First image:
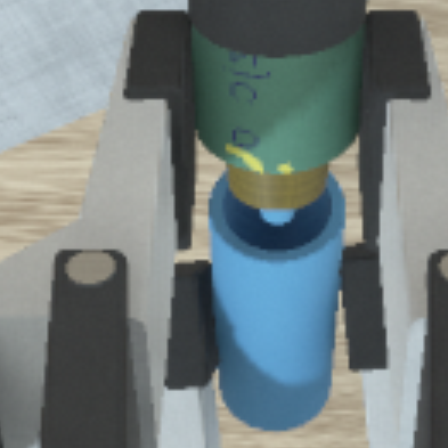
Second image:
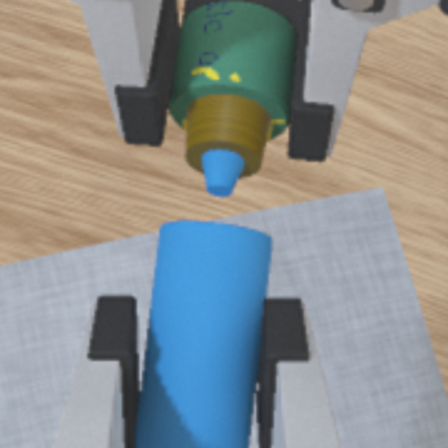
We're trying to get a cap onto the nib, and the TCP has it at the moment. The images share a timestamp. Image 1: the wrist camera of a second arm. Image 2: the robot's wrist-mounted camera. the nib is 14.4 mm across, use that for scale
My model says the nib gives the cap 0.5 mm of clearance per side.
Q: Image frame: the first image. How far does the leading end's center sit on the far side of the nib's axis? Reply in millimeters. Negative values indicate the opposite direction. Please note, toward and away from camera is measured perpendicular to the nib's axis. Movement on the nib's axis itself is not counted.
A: 7

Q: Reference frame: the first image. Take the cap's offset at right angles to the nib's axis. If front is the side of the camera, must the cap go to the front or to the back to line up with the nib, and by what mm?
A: To the front, 7 mm.

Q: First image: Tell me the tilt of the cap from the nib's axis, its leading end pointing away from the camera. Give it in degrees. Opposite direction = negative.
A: -15.3

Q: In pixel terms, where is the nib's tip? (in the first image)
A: (277, 213)

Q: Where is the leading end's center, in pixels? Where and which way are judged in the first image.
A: (277, 205)

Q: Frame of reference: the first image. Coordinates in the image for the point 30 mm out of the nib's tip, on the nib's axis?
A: (277, 369)

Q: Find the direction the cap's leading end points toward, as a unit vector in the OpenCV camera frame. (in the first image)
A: [0.01, -0.62, -0.79]

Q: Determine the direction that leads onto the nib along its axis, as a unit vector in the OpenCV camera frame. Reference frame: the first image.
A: [0.00, -0.80, -0.60]

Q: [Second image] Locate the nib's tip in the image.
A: (219, 191)

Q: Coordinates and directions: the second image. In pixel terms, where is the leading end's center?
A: (216, 232)

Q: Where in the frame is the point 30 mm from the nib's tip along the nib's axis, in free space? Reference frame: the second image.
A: (197, 363)

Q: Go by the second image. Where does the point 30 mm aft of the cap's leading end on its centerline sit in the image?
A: (195, 408)

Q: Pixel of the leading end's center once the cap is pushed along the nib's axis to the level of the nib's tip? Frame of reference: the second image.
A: (219, 209)

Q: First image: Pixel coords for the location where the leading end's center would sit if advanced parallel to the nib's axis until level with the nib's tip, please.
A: (277, 181)
